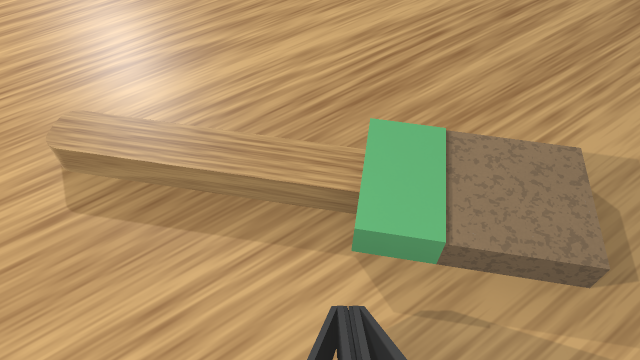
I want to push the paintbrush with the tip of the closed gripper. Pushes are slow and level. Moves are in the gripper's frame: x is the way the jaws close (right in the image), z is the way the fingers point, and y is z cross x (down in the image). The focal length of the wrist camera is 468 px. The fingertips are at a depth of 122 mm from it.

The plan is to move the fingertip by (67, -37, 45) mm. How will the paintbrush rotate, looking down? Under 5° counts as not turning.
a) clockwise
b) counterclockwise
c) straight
b
